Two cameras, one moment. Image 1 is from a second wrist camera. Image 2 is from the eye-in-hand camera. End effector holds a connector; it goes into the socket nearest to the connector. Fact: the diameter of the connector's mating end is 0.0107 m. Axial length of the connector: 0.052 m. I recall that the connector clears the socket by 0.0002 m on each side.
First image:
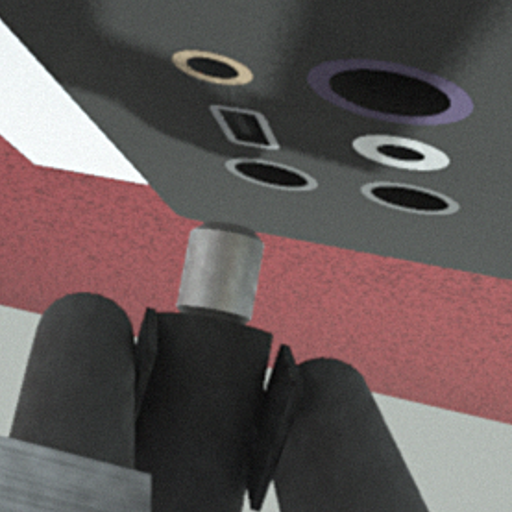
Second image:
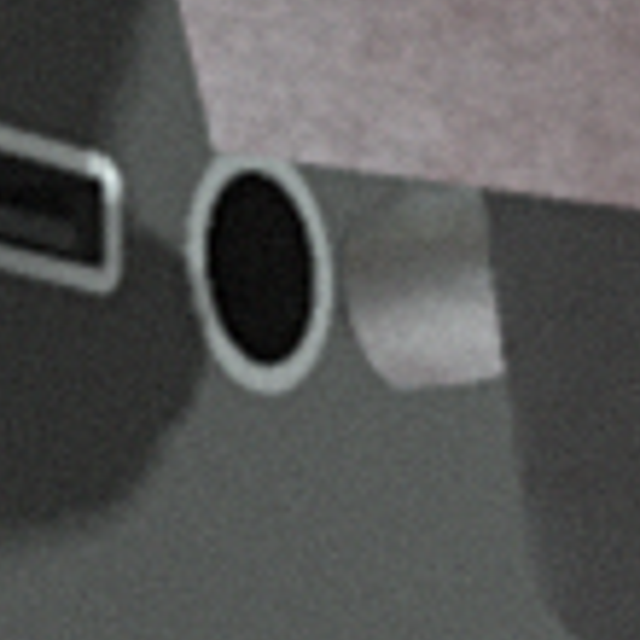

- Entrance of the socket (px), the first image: [271, 174]
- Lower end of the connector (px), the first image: [229, 228]
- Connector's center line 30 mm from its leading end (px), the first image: [190, 437]
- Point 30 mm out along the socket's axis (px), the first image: [221, 374]
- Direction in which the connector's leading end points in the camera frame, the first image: [0.19, -0.98, 0.11]
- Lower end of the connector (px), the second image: [370, 293]
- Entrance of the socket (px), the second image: [260, 268]
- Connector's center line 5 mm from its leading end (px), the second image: [454, 278]
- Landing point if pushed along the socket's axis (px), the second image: [214, 310]
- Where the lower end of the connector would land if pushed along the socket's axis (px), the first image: [245, 162]
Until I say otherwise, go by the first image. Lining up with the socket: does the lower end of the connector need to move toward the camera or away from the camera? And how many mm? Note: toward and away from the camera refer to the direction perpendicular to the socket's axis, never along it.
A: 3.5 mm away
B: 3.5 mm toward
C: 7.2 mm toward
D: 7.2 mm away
A
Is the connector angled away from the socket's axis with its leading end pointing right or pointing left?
Left
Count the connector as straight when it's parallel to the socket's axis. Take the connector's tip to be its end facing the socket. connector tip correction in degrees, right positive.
4
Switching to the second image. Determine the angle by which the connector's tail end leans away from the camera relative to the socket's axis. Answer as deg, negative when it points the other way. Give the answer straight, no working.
2
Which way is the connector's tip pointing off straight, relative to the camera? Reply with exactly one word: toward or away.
toward
